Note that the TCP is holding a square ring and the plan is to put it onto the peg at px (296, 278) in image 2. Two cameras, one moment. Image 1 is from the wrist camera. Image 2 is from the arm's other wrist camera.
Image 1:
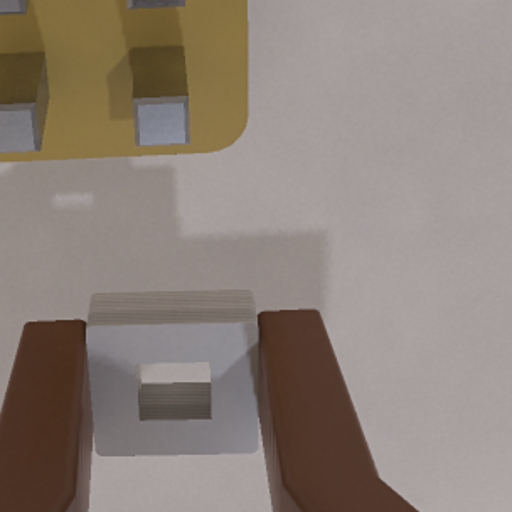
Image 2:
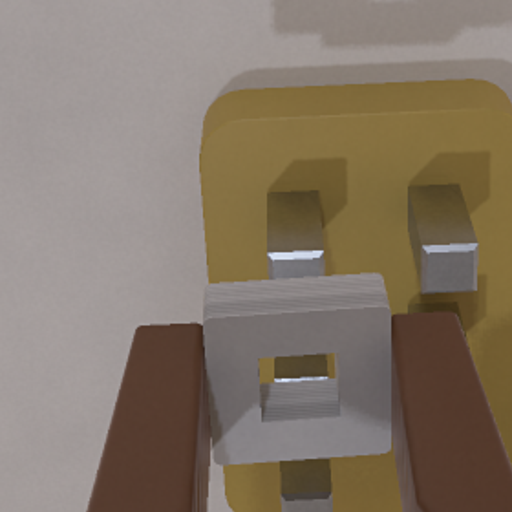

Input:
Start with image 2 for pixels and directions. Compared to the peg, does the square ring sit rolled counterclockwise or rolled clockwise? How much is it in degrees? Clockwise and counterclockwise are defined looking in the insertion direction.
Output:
0 deg
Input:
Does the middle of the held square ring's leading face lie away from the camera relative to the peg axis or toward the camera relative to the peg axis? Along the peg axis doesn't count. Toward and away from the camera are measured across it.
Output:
toward
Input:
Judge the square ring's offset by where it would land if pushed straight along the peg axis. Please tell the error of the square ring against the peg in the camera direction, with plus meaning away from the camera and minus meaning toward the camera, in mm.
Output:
-14.6 mm
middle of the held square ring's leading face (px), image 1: [174, 355]
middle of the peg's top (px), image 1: [161, 124]
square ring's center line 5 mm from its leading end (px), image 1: [174, 381]
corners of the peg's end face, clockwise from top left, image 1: [137, 105], [183, 103], [185, 142], [140, 144]
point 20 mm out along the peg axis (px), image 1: [164, 193]
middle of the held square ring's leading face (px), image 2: [296, 350]
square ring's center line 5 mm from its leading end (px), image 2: [299, 377]
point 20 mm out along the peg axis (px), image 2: [300, 360]
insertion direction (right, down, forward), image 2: [-0.02, -0.37, 0.93]
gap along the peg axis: 36.7 mm
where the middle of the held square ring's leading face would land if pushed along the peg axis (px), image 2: [290, 197]
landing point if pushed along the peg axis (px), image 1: [167, 201]
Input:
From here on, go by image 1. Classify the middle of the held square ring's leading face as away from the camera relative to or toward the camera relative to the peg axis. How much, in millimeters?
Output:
14.6 mm away
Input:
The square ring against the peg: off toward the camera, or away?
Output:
away
